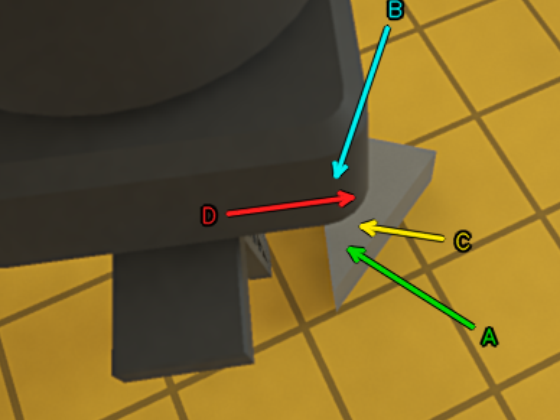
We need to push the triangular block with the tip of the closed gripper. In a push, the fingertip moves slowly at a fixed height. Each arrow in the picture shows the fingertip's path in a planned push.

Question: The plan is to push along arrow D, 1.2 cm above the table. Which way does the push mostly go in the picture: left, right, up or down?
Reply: right

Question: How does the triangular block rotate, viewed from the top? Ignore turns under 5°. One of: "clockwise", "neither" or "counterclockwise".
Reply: neither
